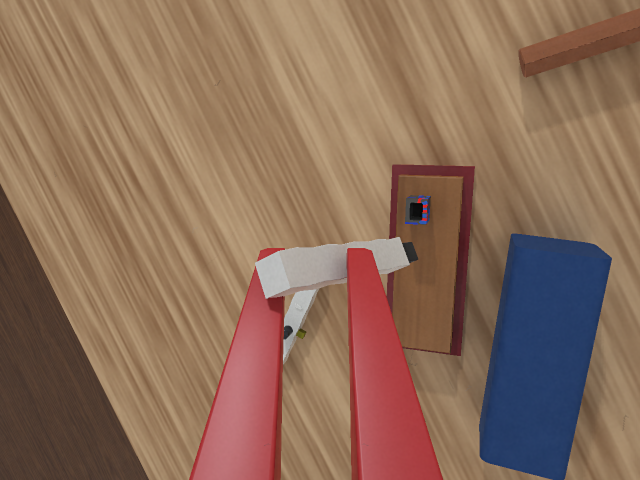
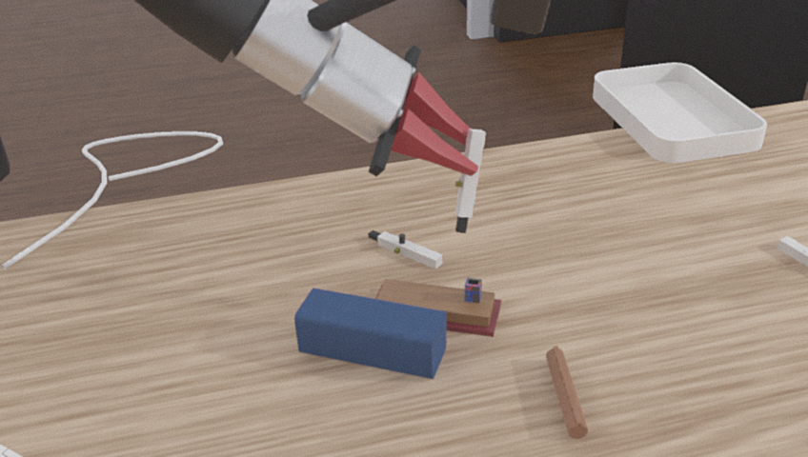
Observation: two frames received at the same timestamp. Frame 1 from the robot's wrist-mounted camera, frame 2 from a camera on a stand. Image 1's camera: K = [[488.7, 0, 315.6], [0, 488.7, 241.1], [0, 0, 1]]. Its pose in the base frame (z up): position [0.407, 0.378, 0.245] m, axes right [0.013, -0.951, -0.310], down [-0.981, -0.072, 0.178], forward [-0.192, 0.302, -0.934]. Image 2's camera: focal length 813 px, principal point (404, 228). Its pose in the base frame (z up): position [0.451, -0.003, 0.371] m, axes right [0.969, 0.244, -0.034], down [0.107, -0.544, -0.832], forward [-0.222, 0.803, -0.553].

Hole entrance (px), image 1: (416, 211)
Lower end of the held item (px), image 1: (409, 252)
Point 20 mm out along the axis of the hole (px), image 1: (409, 218)
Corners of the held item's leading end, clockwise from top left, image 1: (401, 246), (412, 241), (419, 259), (407, 264)
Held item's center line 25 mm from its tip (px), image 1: (366, 259)
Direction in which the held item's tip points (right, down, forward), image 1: [0.61, -0.06, 0.79]
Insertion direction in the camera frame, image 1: [0.31, -0.18, 0.93]
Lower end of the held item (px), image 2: (460, 232)
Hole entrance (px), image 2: (473, 282)
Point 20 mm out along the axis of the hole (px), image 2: (473, 256)
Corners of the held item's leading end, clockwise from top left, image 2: (454, 230), (464, 231), (466, 233), (457, 232)
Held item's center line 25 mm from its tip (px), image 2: (467, 191)
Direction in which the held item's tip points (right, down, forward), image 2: [-0.14, 0.95, 0.27]
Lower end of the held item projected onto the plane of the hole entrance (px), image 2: (460, 283)
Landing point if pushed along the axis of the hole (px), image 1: (423, 232)

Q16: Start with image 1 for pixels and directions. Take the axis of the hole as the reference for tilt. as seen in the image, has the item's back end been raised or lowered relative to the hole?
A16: it's been raised.

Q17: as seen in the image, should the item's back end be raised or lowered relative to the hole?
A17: it should be lowered.

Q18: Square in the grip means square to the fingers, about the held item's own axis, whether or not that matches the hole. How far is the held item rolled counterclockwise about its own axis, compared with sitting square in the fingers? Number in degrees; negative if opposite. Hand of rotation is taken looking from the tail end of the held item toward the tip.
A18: 23

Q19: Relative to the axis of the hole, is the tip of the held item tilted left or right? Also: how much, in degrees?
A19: 19° right

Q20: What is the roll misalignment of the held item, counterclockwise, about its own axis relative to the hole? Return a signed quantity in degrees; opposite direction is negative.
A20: 27

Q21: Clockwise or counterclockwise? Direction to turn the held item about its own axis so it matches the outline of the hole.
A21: Clockwise

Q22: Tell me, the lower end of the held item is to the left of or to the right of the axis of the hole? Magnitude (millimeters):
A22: 3.0 mm right

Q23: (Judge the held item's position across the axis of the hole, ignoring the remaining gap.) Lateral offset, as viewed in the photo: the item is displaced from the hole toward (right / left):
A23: Right

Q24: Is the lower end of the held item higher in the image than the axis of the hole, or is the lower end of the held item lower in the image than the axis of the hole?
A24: Lower

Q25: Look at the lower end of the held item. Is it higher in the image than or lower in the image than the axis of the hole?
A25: Lower

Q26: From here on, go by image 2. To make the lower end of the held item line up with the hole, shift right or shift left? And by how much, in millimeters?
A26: 8.1 mm right
